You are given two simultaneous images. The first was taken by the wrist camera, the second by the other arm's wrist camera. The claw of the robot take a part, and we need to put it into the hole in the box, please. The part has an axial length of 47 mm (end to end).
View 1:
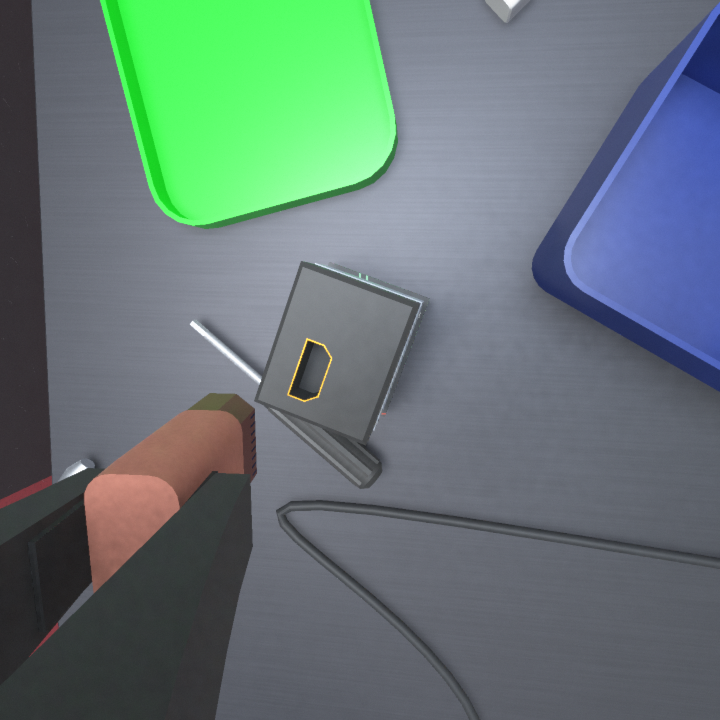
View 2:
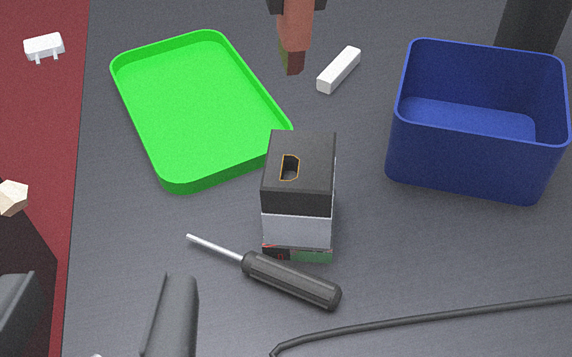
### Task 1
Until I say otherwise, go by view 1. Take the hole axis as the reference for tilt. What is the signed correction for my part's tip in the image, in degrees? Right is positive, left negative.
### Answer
3°
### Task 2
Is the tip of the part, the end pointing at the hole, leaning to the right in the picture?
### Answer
No
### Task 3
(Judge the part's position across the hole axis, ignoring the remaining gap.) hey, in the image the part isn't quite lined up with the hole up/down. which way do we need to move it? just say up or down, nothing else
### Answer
up
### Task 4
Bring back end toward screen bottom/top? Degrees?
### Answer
Toward screen top, 5°
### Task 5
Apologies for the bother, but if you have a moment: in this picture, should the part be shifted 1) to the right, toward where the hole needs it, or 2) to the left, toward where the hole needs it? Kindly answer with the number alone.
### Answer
2
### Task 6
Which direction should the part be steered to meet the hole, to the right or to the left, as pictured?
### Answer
It should be steered to the left.
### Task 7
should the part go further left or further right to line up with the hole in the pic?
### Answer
further left
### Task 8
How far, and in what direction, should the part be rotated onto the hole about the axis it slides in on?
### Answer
19 degrees clockwise
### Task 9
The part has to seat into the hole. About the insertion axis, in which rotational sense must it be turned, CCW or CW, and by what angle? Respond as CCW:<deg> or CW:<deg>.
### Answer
CW:19
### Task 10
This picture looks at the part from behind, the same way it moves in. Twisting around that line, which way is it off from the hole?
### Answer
Counterclockwise.
